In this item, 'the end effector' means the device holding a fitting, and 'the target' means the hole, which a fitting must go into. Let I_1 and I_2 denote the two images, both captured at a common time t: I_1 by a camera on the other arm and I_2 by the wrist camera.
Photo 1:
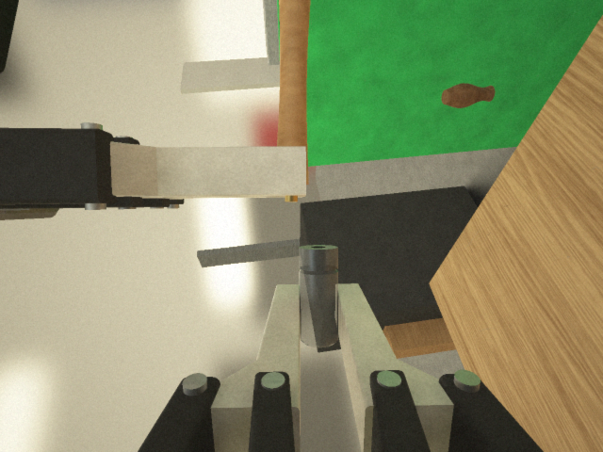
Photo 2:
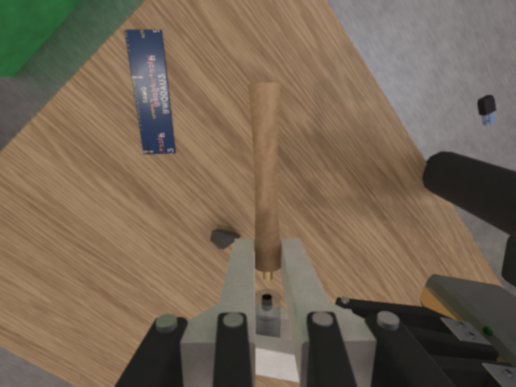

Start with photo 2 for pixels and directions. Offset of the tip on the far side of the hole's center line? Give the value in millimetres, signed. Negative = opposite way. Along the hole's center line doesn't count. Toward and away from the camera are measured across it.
-8.4
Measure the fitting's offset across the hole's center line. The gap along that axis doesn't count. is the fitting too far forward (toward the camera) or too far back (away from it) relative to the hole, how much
too far forward, 8.4 mm
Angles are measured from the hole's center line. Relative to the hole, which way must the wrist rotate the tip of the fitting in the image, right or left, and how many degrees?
Left, 2 degrees
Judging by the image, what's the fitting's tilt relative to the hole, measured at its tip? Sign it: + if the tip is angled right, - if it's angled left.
2°
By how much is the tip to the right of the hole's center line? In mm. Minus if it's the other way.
+0.3
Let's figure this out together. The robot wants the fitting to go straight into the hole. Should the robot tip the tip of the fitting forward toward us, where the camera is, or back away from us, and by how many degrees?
Back away from us, 2 degrees.
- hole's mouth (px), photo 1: (318, 247)
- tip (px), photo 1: (291, 201)
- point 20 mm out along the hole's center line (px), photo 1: (317, 184)
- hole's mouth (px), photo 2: (267, 296)
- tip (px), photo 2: (267, 278)
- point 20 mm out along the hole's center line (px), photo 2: (267, 255)
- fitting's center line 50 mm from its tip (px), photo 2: (265, 152)
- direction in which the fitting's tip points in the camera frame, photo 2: [0.03, 0.97, 0.24]
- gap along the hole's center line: 14.5 mm
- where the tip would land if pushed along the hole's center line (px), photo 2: (267, 309)
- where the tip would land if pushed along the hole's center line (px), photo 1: (291, 247)
